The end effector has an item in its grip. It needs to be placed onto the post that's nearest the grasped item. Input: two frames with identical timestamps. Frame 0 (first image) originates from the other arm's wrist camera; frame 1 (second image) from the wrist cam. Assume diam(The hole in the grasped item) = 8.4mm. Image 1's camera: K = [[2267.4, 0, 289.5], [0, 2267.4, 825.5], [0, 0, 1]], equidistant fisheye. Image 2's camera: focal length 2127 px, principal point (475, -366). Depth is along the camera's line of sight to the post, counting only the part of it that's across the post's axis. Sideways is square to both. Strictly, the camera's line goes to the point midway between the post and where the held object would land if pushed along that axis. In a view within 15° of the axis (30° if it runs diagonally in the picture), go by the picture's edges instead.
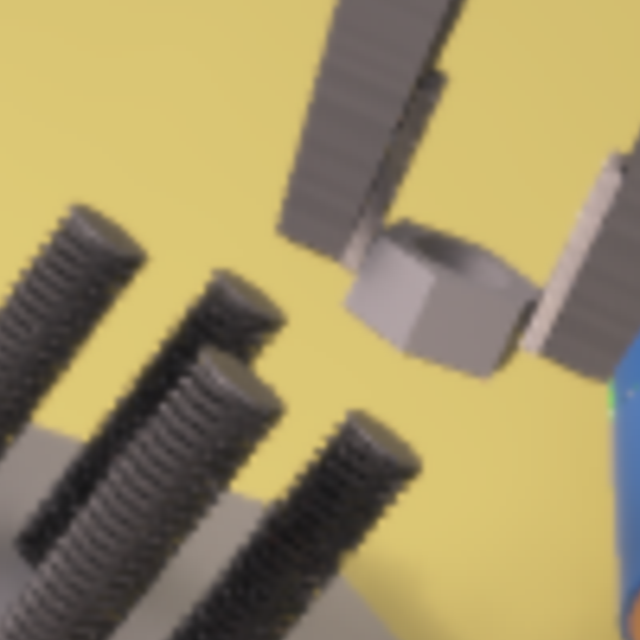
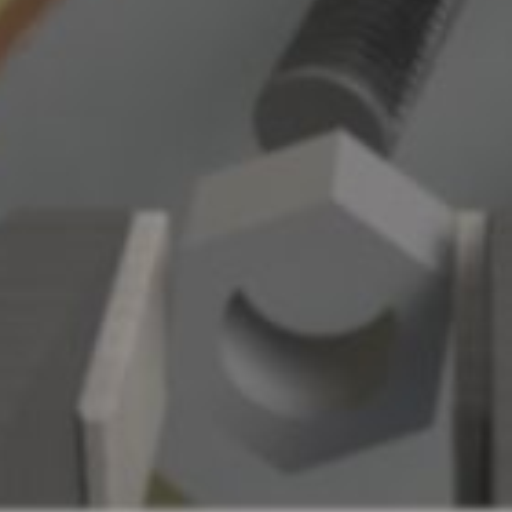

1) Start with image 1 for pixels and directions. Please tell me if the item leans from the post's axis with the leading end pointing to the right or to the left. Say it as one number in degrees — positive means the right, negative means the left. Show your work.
Leading end at (427, 336)
10 mm back along its center line: (478, 224)
If it were straight, that would be at (506, 238)
The difference has a component of 29.7 px to the left
At about 12.92 px/mm, that's 29.7 / 12.92 = 2.3 mm
Its back end leans asin(2.3 / 10) = 13° that way, so its leading end points to the right
Answer: 13
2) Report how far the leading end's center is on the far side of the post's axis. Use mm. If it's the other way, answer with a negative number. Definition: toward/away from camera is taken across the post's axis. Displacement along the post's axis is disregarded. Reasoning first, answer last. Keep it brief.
Image 1: leading end at (427, 336), post at (387, 437)
Image 2: leading end at (319, 260), post at (319, 134)
Let g be the gap along the axis, d the offset away from image 1's camera, and s the offset to the right in image 1
s ≈ -2.6 mm
In image 1 it looks 8.2 mm out along the axis: 0.98 g + 0.21 d = 8.2
In image 2 it looks 5.3 mm out along the axis: 0.63 g + 0.72 d + 0.29 s = 5.3
Solving: g = 8.1 mm, d = 1.3 mm
Answer: 1.3
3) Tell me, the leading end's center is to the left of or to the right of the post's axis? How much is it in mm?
2.6 mm left
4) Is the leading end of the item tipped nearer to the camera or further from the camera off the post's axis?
further
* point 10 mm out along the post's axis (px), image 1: (465, 340)
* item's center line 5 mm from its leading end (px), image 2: (311, 317)
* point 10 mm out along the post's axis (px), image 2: (257, 253)
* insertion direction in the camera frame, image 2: [0.24, -0.36, 0.90]
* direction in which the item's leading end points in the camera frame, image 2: [0.00, -0.26, 0.97]
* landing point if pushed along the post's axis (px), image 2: (365, 163)
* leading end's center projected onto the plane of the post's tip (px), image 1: (364, 414)
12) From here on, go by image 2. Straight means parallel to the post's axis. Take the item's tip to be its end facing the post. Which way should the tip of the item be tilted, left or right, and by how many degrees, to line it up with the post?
Right, 10 degrees
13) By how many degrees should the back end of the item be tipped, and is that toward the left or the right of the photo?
10°, toward the left.
